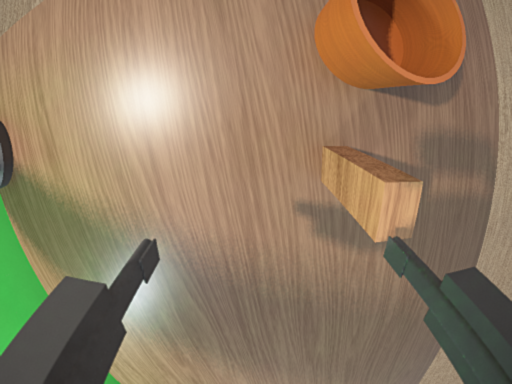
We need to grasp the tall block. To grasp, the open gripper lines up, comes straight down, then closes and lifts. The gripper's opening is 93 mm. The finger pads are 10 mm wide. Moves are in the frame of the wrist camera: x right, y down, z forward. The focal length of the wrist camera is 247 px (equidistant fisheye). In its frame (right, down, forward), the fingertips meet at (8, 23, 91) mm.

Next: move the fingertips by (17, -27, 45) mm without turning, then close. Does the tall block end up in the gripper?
No.
